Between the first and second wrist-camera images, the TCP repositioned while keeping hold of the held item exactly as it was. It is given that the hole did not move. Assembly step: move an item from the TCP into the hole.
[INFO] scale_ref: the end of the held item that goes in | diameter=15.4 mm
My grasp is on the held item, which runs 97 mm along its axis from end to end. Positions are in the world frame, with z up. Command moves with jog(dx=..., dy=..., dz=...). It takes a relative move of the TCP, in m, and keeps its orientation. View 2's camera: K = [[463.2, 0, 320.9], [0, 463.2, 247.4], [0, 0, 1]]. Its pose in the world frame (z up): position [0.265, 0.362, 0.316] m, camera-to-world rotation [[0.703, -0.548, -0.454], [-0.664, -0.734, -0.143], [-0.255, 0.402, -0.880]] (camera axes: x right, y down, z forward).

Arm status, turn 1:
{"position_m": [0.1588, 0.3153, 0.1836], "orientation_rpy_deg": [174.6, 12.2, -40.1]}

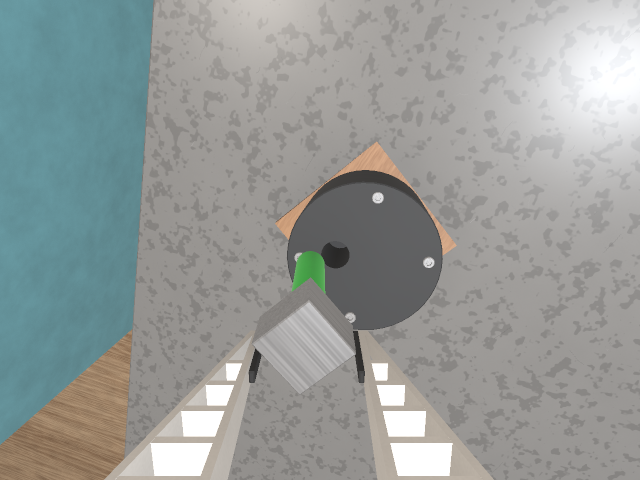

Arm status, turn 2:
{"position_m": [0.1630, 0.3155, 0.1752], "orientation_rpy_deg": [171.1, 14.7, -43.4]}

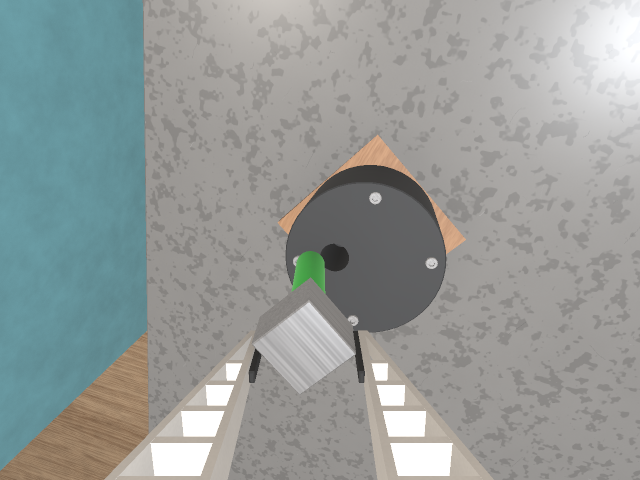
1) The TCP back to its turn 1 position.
jog(dx=-0.0042, dy=-0.0002, dz=0.0084)
